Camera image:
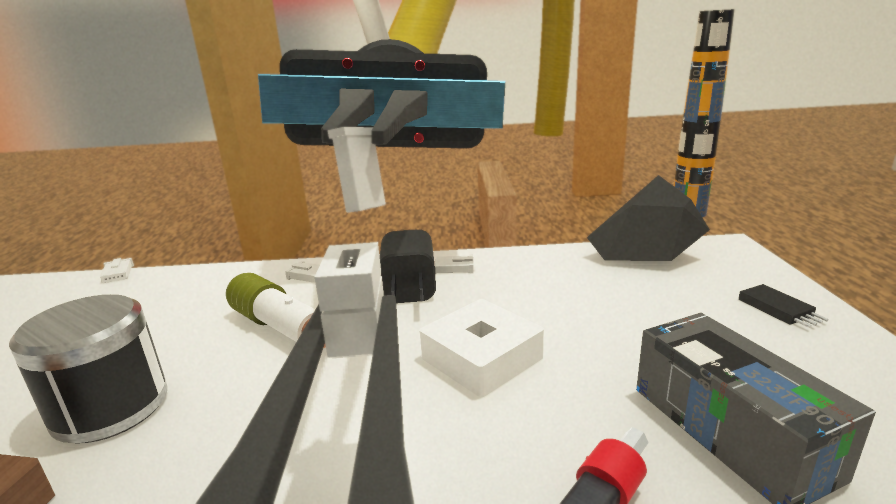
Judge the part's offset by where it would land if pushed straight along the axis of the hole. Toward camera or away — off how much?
4 mm away from the camera.

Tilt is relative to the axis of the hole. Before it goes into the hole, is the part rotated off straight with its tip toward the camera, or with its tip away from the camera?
It's rotated with its tip toward the camera.

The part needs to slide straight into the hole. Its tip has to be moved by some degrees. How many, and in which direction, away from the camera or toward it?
13 degrees, away from the camera.

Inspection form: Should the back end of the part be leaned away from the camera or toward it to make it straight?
The back end should be leaned 13° toward the camera.

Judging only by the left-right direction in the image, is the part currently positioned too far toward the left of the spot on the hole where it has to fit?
No

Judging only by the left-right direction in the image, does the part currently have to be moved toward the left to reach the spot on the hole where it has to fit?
Yes

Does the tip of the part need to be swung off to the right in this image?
No.

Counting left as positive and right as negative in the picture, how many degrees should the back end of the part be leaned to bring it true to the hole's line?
-3°

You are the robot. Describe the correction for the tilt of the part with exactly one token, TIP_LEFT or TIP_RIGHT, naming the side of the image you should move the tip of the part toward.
TIP_LEFT
